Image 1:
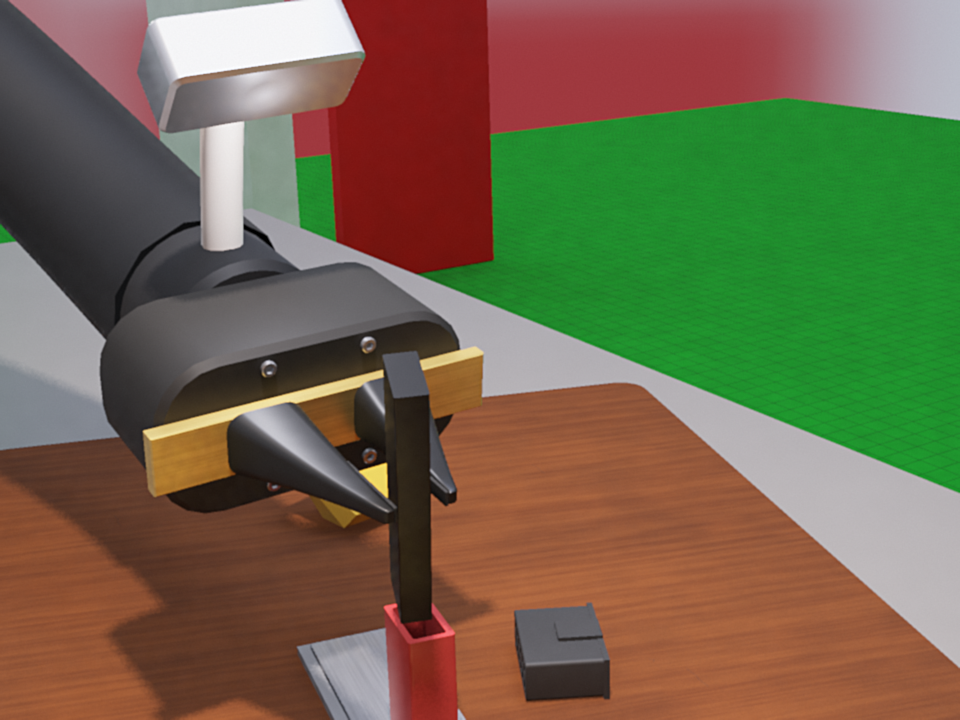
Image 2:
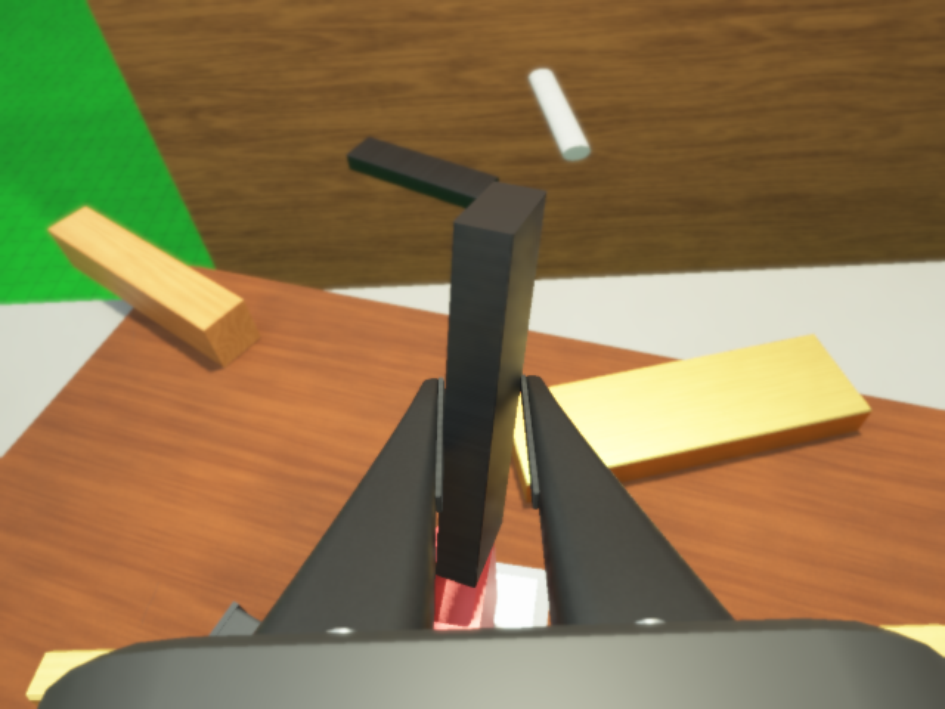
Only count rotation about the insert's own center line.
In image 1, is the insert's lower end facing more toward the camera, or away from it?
away

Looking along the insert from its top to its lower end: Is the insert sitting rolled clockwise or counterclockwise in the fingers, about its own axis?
clockwise

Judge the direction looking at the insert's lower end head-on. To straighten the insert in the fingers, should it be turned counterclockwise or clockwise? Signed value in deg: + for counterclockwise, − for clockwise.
-20
